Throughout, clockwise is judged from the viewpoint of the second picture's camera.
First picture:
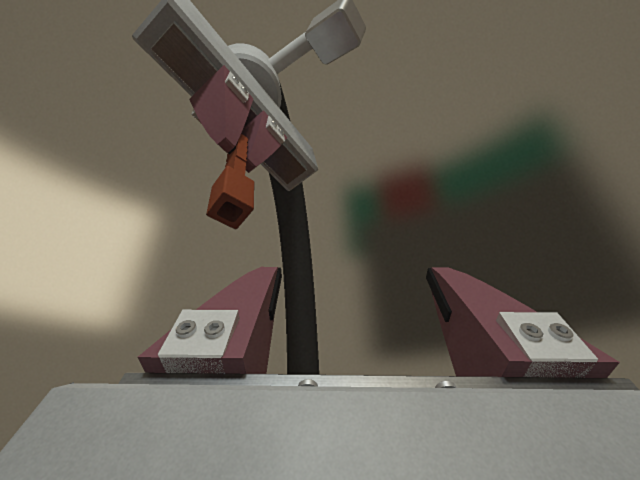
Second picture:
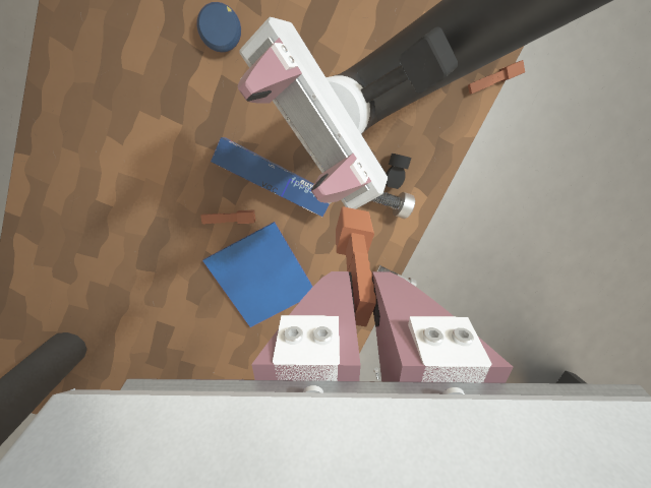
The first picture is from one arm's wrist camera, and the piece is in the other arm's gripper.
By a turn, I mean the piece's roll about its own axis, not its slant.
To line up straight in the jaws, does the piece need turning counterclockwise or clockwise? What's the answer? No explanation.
Counterclockwise
